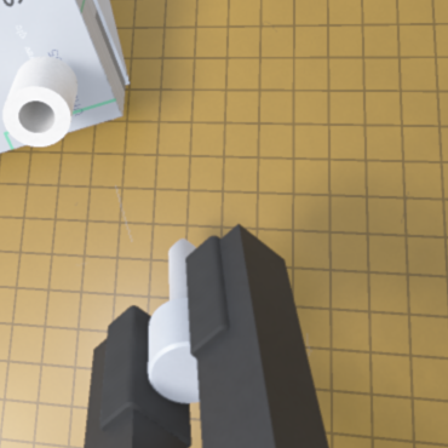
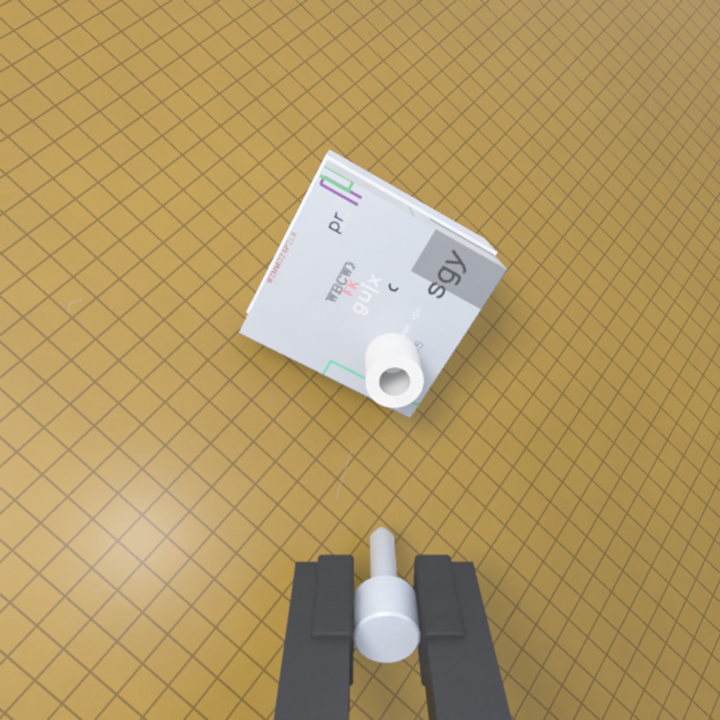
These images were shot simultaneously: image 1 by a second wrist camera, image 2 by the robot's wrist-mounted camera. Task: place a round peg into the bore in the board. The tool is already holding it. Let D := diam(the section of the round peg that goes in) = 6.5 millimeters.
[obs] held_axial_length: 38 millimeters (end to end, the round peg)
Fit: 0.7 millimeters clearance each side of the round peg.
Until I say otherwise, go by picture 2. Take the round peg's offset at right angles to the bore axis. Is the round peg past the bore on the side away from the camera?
Yes
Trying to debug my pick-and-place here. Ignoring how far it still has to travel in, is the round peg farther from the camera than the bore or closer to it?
Farther
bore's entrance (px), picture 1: (36, 117)
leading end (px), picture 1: (182, 242)
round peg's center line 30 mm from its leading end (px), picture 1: (187, 343)
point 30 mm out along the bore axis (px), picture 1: (11, 200)
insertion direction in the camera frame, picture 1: [0.00, -0.38, 0.92]
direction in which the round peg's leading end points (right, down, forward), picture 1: [0.00, -0.38, 0.92]
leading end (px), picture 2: (381, 530)
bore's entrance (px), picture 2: (394, 381)
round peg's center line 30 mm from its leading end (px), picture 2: (385, 613)
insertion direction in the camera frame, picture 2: [0.00, -0.38, 0.92]
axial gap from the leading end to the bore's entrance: 0.1 mm
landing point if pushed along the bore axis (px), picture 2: (381, 530)
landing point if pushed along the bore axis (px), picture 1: (182, 242)
